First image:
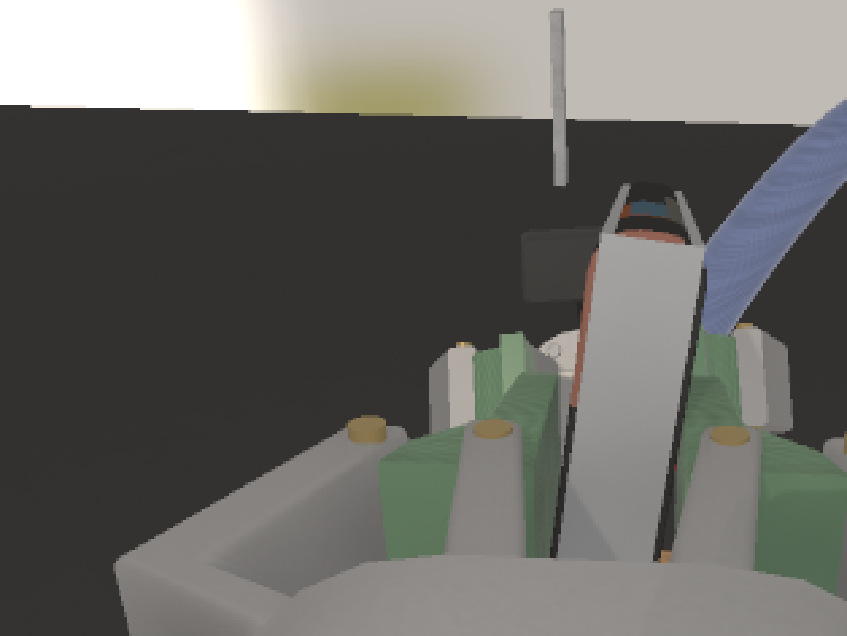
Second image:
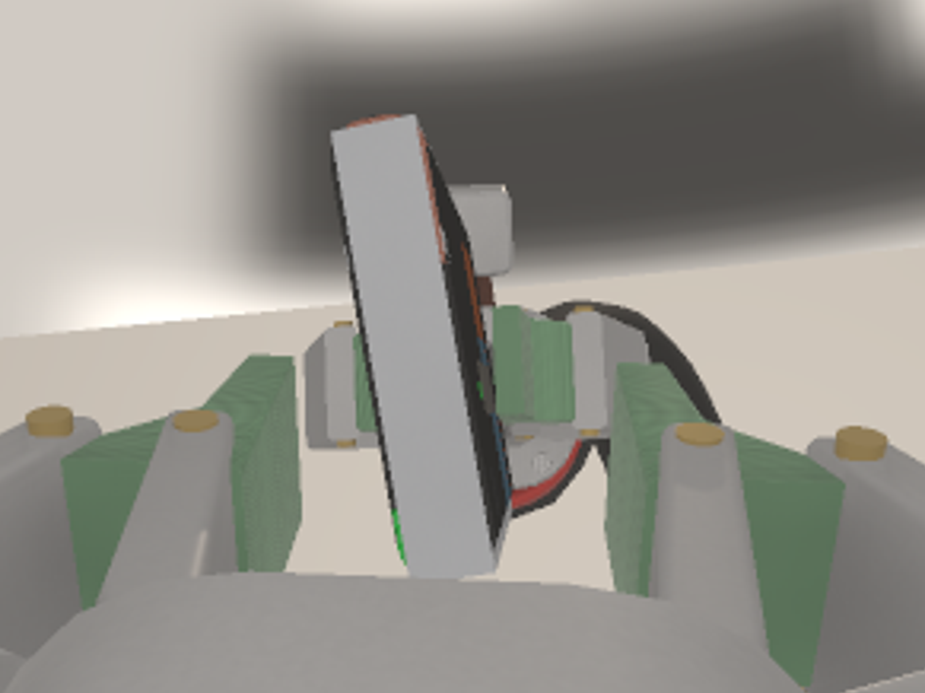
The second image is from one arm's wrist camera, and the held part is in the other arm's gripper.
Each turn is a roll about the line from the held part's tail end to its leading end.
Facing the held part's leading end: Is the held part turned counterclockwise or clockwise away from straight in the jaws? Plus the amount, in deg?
7.3° counterclockwise
